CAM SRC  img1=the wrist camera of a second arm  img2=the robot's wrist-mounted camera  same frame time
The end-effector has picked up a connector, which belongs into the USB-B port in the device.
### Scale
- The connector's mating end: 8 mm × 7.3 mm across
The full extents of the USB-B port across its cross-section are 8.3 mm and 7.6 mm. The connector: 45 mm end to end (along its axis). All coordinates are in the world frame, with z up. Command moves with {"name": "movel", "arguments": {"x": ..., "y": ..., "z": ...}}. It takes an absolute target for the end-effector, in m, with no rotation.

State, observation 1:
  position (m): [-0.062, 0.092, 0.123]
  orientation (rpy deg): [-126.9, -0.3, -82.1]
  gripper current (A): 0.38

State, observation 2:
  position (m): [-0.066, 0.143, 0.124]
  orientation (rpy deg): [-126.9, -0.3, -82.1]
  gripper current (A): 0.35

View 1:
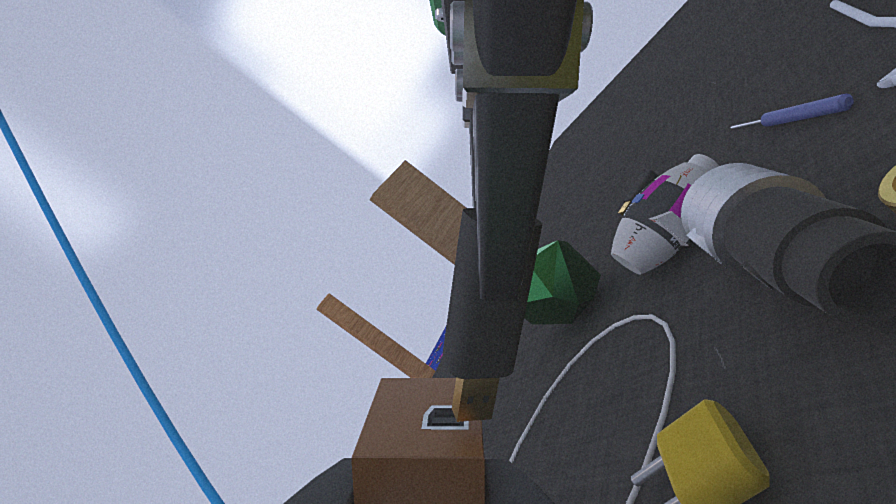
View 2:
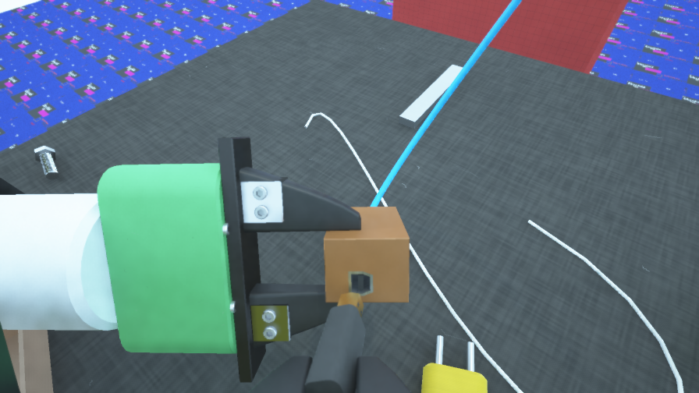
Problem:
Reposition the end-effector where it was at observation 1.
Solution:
{"name": "movel", "arguments": {"x": -0.062, "y": 0.092, "z": 0.123}}
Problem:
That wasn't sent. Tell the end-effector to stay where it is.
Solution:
{"name": "movel", "arguments": {"x": -0.066, "y": 0.143, "z": 0.124}}
